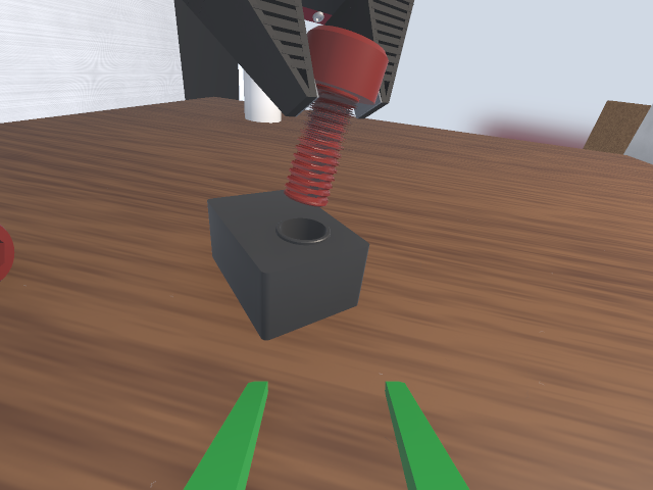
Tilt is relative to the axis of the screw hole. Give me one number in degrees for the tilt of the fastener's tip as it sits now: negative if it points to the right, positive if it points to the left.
+11°

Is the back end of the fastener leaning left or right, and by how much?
Right, 11°

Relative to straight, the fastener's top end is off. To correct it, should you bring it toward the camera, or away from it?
toward

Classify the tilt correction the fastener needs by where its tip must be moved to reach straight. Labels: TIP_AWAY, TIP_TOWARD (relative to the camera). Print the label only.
TIP_AWAY
